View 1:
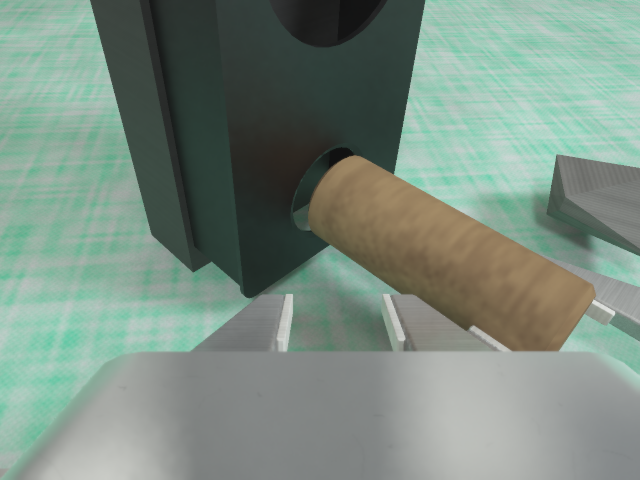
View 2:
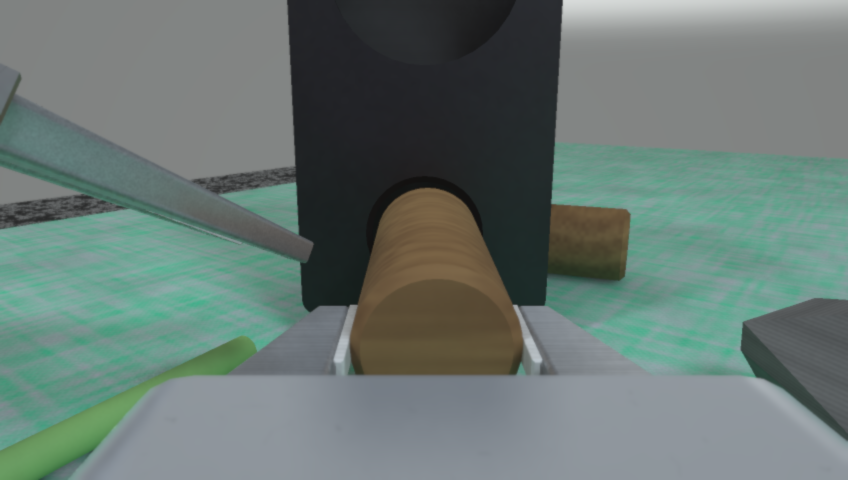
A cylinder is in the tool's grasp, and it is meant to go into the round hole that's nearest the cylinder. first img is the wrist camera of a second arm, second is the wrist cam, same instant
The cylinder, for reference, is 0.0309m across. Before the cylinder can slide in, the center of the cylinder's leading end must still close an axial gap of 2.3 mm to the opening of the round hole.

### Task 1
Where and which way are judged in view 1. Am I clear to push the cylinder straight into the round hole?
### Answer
Yes. It's lined up and straight, so push it straight in.
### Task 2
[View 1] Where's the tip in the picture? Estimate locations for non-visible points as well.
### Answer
[335, 194]
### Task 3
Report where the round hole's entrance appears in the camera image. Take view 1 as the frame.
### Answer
[329, 192]
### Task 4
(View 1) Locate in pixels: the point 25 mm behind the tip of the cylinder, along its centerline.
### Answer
[392, 229]
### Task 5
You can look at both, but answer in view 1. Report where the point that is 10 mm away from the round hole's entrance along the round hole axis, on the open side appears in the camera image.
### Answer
[350, 205]
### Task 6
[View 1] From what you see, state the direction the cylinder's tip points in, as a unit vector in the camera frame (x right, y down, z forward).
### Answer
[-0.72, -0.50, 0.49]
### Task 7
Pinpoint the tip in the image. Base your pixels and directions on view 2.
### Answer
[427, 236]
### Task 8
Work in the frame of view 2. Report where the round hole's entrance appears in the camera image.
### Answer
[424, 234]
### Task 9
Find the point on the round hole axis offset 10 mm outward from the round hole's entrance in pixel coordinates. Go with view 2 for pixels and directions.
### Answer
[424, 242]
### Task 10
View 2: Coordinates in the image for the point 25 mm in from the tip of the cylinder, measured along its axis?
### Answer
[429, 258]
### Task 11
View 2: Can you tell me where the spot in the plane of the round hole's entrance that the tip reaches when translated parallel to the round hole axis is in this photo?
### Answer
[427, 234]
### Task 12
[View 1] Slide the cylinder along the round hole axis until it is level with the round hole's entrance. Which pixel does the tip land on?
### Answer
[330, 191]
